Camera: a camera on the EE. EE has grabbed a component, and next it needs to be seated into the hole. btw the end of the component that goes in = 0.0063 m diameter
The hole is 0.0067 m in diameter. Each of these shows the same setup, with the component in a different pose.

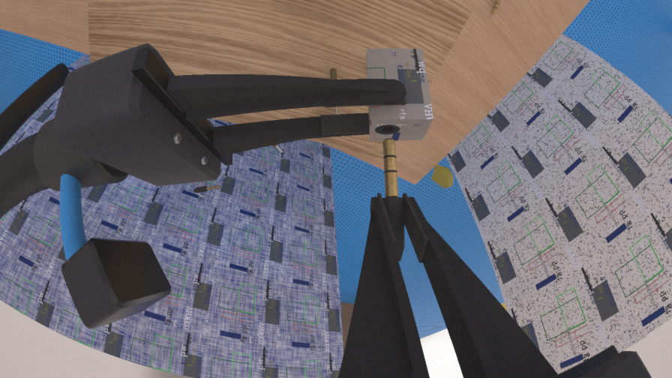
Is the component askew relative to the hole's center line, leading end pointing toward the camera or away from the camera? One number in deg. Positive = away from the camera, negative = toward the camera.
0
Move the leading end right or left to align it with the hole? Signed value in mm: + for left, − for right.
0.4
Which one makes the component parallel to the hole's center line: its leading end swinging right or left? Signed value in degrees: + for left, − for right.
0
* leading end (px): (388, 139)

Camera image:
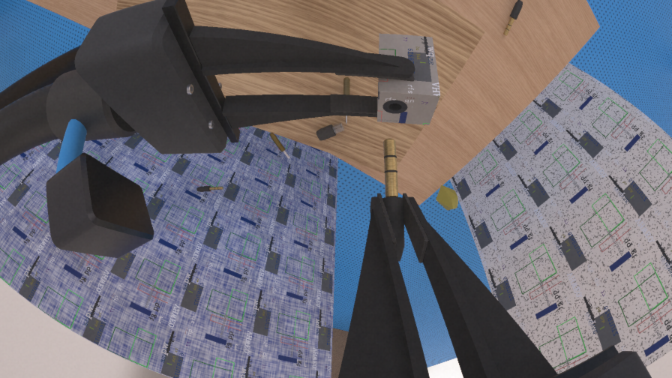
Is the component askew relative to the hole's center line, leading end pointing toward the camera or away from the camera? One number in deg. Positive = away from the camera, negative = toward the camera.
-6
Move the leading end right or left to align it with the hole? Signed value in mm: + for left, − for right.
-2.8
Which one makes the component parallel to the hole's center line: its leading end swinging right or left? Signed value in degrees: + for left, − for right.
-4
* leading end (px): (389, 139)

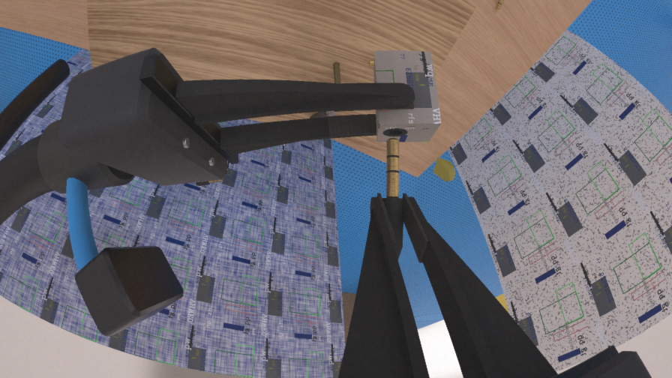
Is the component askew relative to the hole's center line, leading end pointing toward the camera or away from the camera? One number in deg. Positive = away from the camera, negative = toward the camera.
1
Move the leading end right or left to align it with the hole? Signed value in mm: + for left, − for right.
-1.4
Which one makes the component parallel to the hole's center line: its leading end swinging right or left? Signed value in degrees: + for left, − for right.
2
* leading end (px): (392, 139)

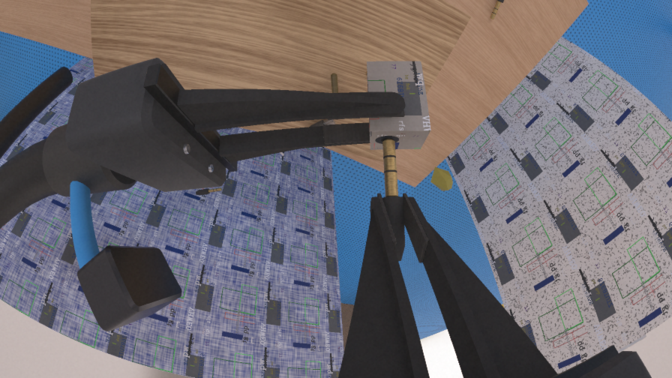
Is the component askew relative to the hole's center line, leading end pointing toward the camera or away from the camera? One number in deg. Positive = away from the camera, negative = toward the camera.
2
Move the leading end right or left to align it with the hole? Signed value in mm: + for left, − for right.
0.7
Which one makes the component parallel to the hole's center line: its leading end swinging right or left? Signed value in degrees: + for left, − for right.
-1
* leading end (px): (388, 140)

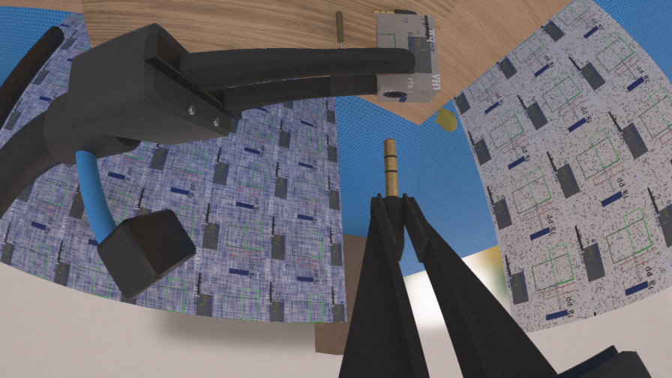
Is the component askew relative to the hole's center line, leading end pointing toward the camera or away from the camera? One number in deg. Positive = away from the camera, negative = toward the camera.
14
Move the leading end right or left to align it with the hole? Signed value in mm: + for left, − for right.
-3.2
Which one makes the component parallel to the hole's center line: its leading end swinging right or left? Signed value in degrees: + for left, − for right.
-3
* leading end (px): (389, 139)

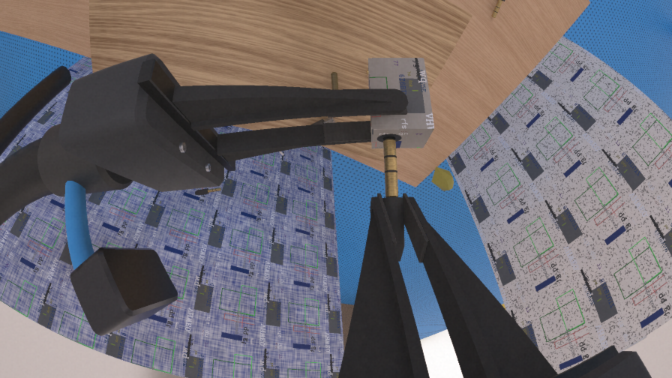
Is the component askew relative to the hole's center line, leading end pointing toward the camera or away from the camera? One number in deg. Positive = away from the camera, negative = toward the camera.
0
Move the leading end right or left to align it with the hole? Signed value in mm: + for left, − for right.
0.0
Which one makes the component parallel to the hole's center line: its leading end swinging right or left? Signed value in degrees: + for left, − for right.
0
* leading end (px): (389, 139)

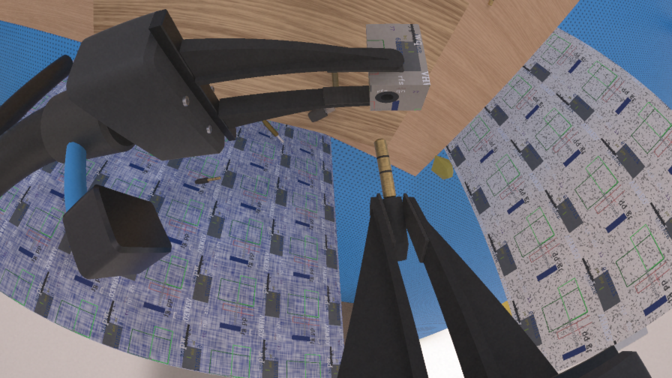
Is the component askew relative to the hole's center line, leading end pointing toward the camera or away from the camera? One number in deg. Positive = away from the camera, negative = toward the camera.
-2
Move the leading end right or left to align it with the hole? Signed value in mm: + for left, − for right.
-5.2
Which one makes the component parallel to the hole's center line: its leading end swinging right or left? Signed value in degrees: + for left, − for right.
-8
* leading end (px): (379, 140)

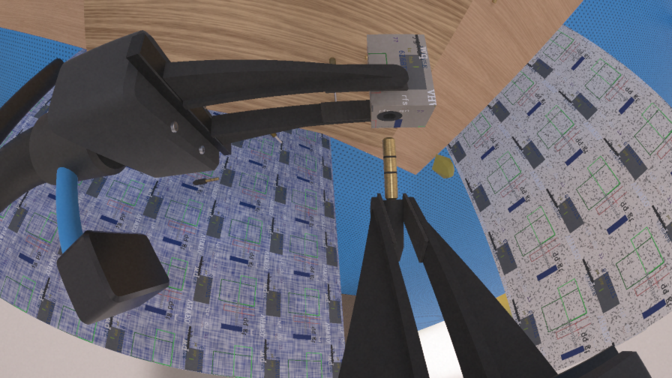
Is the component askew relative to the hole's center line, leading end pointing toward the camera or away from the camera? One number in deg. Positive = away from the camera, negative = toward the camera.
-8
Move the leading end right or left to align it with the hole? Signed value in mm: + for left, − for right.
-1.2
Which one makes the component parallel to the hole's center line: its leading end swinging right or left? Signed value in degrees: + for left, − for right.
0
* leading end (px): (388, 138)
